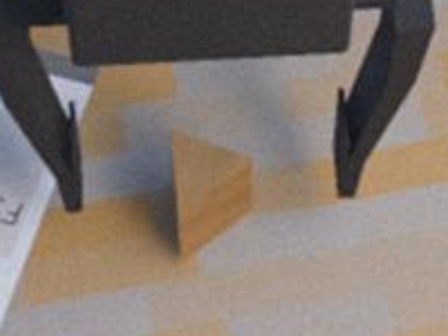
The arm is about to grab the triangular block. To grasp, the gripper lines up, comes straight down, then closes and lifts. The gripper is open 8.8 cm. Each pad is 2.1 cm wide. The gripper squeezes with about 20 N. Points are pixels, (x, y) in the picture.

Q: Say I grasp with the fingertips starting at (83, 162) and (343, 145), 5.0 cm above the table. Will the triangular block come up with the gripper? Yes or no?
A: No
